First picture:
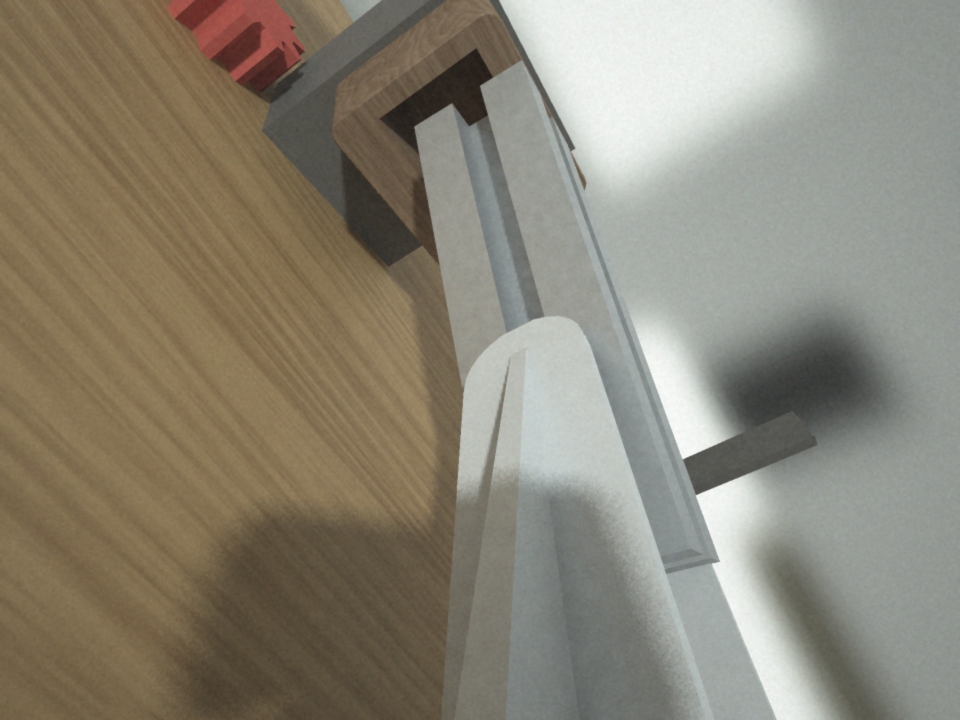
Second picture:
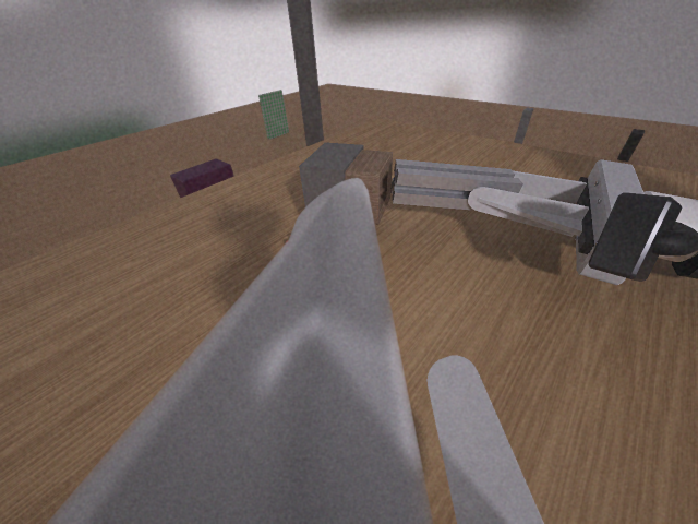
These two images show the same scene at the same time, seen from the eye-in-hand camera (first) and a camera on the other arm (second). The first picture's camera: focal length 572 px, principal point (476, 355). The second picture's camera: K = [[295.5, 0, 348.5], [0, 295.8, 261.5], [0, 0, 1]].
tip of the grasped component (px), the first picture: (494, 136)
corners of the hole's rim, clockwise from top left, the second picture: (387, 167), (386, 196), (379, 211), (380, 181)
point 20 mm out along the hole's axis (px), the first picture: (467, 165)
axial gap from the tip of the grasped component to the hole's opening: 9 mm
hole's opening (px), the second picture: (383, 189)
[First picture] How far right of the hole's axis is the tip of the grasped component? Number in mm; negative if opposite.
9
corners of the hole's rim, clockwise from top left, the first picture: (379, 118), (476, 47), (532, 145), (443, 203)
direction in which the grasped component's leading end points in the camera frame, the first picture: [-0.17, -0.86, 0.48]
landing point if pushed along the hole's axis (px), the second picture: (384, 180)
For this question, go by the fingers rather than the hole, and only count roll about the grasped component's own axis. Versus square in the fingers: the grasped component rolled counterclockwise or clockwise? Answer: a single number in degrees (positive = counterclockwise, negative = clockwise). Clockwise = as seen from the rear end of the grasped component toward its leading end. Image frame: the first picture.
-1
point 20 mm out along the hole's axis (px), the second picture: (404, 191)
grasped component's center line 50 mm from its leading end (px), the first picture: (537, 291)
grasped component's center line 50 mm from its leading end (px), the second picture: (447, 185)
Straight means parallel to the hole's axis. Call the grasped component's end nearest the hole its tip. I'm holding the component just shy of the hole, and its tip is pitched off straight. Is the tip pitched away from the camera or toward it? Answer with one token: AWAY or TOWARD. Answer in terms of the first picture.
TOWARD
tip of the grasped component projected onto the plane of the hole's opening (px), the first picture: (488, 122)
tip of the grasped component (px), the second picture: (394, 181)
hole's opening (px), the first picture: (458, 132)
